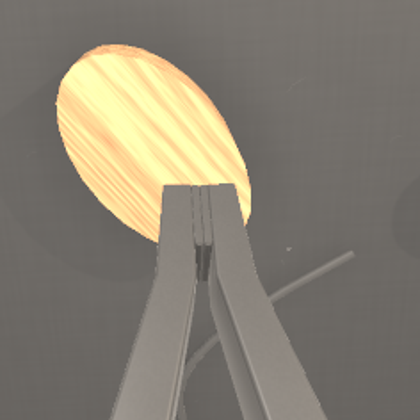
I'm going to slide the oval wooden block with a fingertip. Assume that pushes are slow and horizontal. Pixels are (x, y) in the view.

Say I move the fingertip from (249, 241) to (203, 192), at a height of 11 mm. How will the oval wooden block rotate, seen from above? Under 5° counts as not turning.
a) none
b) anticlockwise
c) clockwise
a
